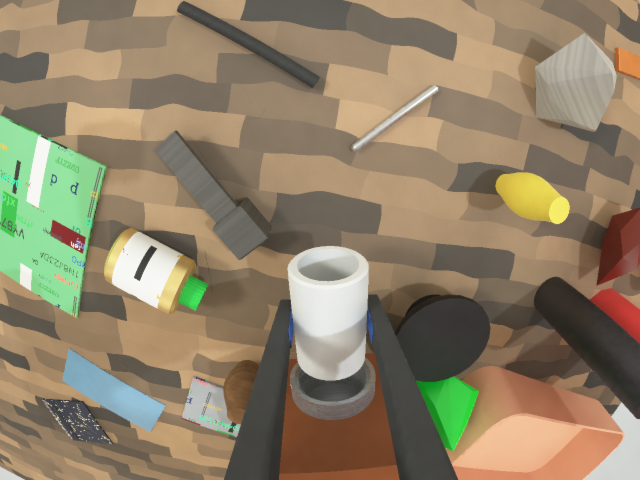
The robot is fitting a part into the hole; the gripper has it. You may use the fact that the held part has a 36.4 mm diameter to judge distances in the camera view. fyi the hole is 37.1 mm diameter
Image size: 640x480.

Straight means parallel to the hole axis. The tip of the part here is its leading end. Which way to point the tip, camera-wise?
Toward the camera.
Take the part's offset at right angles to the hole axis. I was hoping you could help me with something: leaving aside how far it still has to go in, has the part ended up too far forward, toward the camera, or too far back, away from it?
back
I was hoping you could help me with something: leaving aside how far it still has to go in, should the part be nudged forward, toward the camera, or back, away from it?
forward
